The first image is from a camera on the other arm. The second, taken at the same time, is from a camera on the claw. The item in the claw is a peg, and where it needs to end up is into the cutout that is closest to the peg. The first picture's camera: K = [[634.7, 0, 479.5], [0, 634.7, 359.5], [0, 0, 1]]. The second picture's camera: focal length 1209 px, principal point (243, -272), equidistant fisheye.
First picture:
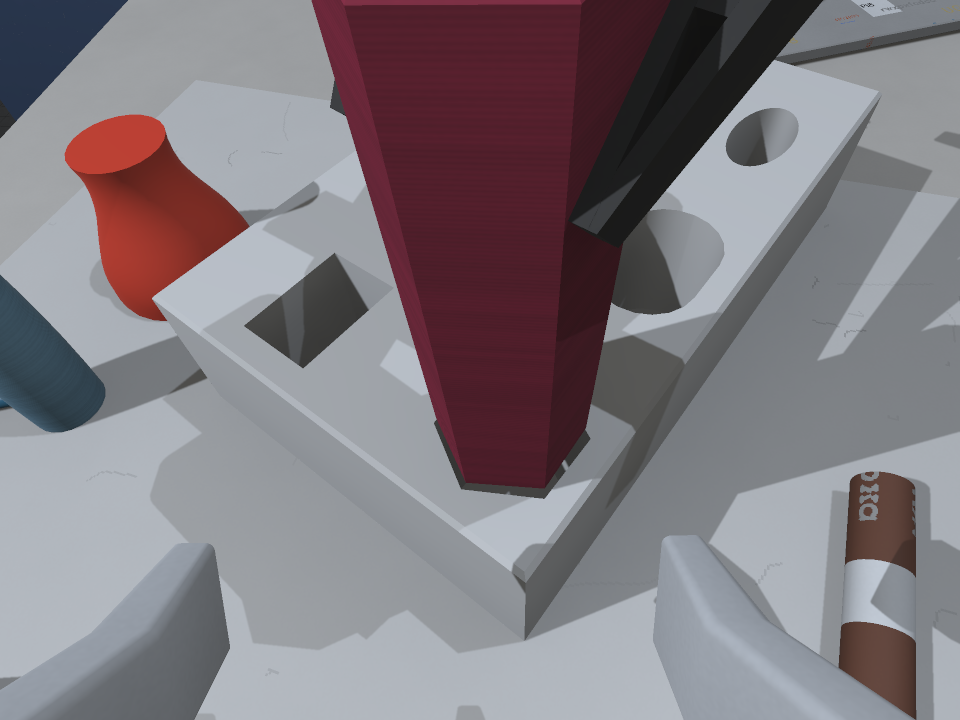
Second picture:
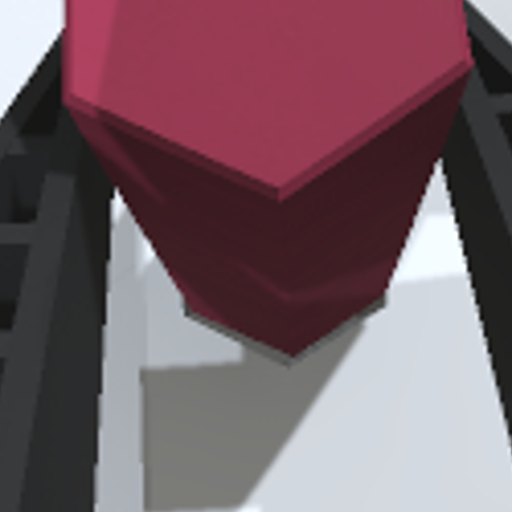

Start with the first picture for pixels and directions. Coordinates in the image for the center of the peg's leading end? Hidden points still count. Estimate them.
(510, 424)

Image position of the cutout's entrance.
(510, 430)

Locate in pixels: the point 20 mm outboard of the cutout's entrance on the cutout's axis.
(509, 380)

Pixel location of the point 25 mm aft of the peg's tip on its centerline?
(507, 369)

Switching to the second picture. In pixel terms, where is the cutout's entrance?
(283, 255)

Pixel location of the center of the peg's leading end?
(284, 252)

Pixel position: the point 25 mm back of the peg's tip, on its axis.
(280, 217)

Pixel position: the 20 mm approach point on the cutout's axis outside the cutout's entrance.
(289, 242)

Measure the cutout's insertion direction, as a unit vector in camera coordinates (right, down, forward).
[-0.01, 0.51, 0.86]

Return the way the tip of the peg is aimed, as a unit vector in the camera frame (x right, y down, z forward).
[0.05, 0.59, 0.81]

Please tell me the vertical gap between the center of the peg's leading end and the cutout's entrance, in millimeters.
3.1

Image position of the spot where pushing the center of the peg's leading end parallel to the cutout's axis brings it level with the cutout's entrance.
(283, 254)

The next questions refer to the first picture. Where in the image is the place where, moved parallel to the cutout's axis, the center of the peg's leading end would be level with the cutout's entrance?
(510, 431)

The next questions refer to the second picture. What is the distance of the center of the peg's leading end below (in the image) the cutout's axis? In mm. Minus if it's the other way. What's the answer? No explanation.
-0.2

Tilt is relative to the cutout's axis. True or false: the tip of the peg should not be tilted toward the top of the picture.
False

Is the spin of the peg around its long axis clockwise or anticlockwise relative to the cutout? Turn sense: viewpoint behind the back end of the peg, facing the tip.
anticlockwise

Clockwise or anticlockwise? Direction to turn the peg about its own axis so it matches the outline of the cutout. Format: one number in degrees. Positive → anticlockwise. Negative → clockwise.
-2

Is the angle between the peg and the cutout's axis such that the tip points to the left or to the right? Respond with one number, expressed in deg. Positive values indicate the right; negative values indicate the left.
4

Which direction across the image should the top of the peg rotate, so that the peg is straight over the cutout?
Right

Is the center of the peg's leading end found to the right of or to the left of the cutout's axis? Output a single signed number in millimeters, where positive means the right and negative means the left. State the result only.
0.0
